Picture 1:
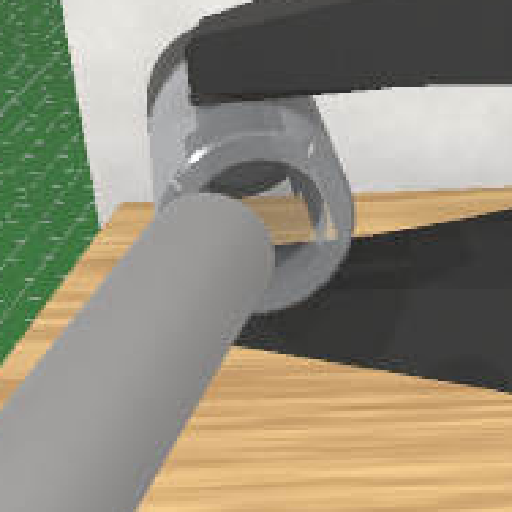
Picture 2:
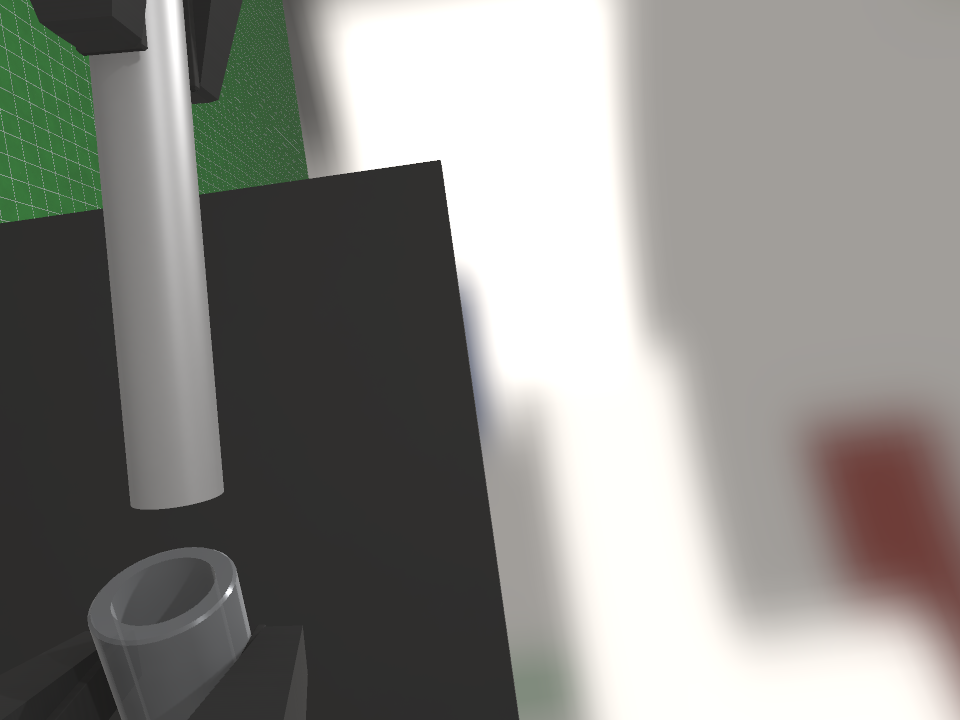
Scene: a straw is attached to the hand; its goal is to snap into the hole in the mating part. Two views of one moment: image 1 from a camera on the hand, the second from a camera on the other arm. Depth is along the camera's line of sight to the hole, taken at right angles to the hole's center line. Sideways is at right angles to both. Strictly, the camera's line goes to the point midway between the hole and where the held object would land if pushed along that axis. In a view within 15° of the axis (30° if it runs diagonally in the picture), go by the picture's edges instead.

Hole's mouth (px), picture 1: (257, 225)
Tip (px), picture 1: (209, 253)
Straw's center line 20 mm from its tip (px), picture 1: (130, 368)
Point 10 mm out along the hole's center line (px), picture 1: (267, 264)
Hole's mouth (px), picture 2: (164, 589)
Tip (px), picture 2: (178, 497)
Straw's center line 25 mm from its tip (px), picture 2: (161, 303)
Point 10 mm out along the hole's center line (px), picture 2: (146, 525)
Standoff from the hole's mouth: 11 mm
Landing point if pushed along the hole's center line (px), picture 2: (196, 564)
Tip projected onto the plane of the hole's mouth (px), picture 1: (202, 210)
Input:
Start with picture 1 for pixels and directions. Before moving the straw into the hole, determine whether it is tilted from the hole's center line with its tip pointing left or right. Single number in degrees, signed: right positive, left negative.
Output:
+19
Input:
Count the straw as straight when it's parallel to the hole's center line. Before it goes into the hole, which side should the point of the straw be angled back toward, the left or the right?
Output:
It should be angled back toward the left.
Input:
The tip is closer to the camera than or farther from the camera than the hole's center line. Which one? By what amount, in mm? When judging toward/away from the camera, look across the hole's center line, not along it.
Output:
3 mm closer
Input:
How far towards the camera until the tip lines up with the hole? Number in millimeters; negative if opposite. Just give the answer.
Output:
-3
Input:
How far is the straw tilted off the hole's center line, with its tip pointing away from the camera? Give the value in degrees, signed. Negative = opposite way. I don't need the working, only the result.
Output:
0
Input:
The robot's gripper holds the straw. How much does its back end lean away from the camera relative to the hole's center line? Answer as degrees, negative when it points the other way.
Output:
0
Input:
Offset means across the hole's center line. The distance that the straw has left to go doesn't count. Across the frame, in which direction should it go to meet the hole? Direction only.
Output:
right
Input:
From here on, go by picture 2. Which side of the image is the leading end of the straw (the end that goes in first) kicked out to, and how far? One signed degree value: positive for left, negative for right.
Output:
9°
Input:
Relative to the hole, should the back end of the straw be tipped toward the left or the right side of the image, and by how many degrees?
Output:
Toward the left side, 9 degrees
